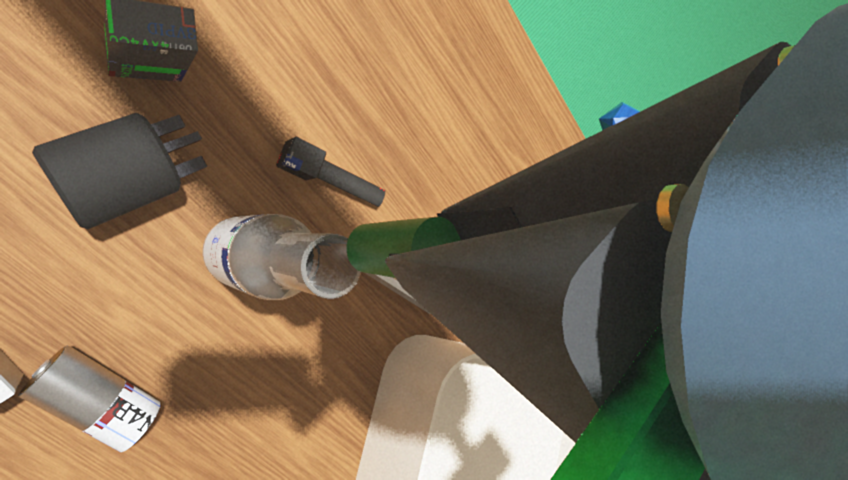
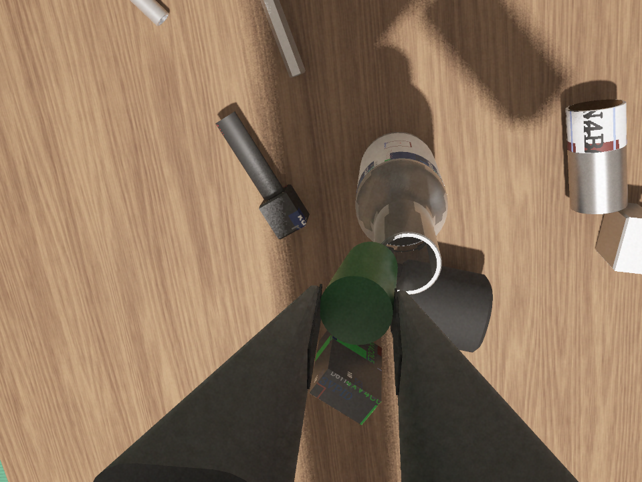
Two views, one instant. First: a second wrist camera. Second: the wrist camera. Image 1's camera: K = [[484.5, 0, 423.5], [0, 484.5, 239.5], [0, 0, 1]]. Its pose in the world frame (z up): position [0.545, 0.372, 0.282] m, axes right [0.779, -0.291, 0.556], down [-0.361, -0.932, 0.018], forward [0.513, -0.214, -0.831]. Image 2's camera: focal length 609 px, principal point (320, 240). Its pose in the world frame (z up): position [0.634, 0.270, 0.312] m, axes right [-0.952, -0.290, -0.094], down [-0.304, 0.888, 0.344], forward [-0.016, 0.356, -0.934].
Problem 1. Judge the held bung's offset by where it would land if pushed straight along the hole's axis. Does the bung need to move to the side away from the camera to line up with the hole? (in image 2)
Yes
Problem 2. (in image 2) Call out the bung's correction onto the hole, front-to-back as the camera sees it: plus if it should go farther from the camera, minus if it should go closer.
+1.9 mm
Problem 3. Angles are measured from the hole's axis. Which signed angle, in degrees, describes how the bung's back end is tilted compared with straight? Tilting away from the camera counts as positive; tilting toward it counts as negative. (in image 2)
-4°
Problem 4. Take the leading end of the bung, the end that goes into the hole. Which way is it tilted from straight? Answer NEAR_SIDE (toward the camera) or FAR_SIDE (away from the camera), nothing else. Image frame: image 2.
FAR_SIDE
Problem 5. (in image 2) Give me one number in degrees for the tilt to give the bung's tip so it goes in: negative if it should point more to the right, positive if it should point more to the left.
+5°
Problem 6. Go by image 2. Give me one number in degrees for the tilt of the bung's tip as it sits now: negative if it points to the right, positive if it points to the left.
-5°
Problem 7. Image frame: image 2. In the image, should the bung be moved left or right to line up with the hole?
Right
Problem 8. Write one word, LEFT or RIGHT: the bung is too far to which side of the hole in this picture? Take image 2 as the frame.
LEFT
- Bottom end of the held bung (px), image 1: (367, 248)
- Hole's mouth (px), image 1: (332, 266)
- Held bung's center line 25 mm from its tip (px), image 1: (414, 249)
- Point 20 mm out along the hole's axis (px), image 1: (359, 270)
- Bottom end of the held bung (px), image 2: (371, 267)
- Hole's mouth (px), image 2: (407, 264)
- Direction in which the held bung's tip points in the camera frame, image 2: [0.19, -0.28, 0.94]
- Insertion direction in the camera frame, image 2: [0.09, -0.34, 0.93]
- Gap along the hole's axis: 6.2 mm
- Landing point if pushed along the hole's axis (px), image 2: (371, 259)
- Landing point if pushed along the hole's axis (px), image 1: (359, 247)
